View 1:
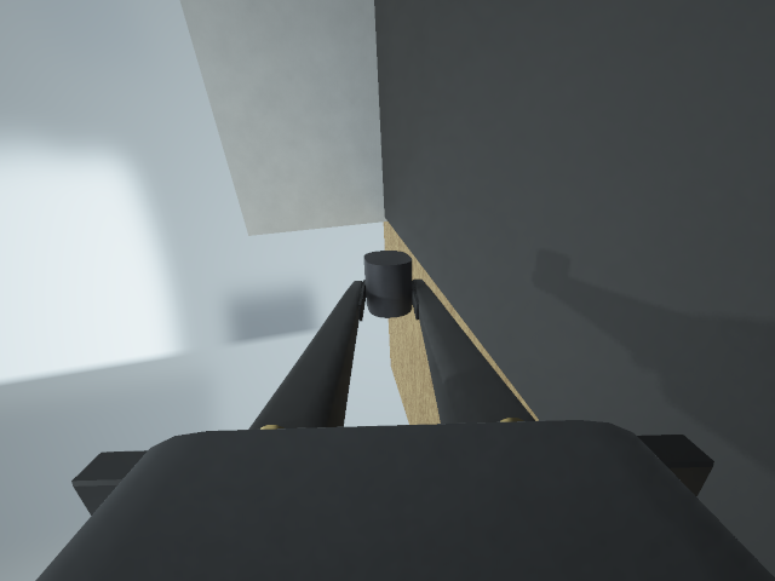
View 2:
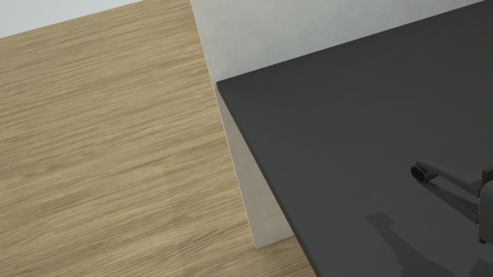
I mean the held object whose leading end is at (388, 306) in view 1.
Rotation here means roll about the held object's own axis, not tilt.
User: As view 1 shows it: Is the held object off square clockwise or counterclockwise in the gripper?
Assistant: Counterclockwise

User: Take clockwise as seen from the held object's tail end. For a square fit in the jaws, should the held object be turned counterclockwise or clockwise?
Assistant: Clockwise

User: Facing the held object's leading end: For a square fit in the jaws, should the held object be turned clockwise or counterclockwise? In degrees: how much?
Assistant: Counterclockwise, 11°

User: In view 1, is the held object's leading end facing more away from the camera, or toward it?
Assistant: Away
